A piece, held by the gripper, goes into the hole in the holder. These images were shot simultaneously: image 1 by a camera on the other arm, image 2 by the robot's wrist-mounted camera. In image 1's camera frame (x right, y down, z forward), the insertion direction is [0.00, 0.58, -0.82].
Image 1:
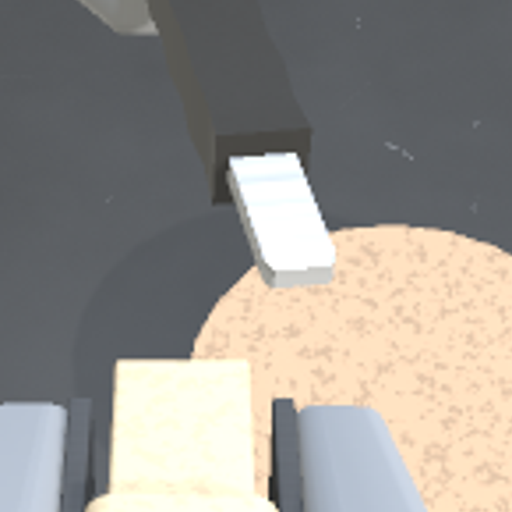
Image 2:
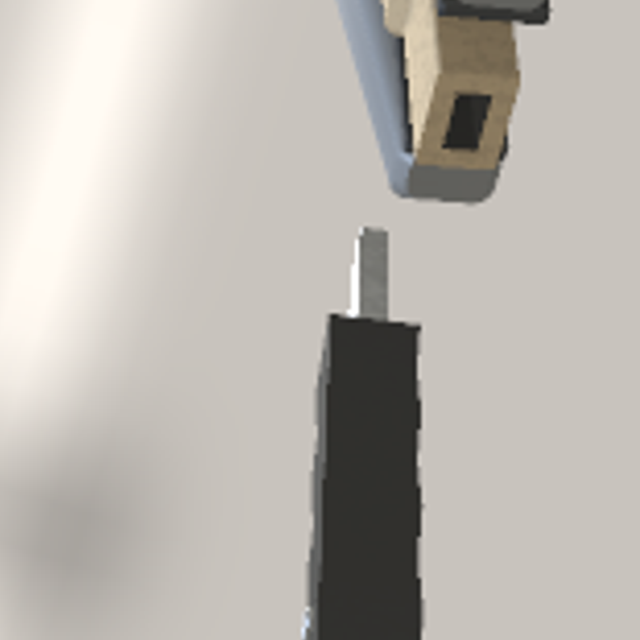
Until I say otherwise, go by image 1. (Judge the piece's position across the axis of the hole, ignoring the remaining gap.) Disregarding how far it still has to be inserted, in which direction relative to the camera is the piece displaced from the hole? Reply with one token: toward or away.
toward
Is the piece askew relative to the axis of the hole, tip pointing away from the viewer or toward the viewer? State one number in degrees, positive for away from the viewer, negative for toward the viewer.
6
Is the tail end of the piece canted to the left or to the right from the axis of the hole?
Left
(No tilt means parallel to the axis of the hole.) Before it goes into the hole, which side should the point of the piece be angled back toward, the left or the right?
It should be angled back toward the left.
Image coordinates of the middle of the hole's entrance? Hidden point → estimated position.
(182, 396)
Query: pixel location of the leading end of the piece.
(302, 277)
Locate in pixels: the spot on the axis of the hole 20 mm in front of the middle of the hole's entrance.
(183, 249)
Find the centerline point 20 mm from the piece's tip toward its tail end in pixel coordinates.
(246, 125)
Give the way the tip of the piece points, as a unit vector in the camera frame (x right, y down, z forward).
[0.19, 0.64, -0.74]
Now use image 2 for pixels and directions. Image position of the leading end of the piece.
(369, 251)
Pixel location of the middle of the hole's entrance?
(467, 122)
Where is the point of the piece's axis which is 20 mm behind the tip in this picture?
(366, 410)
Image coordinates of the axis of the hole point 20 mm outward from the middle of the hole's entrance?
(488, 313)
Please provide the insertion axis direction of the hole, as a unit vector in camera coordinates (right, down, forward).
[-0.05, -0.83, 0.56]
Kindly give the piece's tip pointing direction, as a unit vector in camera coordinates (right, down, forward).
[0.01, -0.70, 0.71]
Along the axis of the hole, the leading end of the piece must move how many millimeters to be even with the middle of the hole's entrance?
6 mm
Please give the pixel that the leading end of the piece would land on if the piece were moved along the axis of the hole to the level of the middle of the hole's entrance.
(365, 196)
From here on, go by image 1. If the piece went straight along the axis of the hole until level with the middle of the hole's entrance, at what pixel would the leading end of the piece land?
(306, 324)
